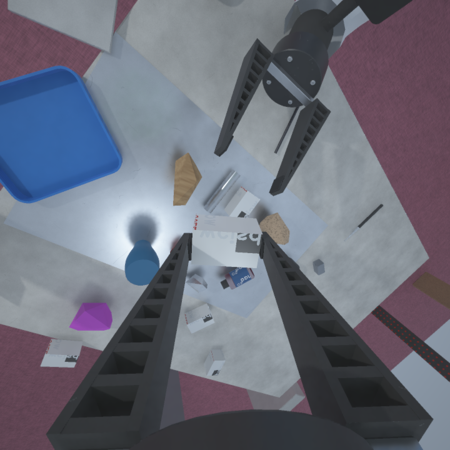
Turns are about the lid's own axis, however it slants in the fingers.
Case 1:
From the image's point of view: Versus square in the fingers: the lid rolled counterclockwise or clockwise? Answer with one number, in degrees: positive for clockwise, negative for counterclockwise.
+5
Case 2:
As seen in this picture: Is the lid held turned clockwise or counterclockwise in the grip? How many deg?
clockwise, 5°
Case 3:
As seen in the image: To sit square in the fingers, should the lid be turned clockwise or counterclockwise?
counterclockwise
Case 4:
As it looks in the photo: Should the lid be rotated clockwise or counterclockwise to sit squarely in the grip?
counterclockwise
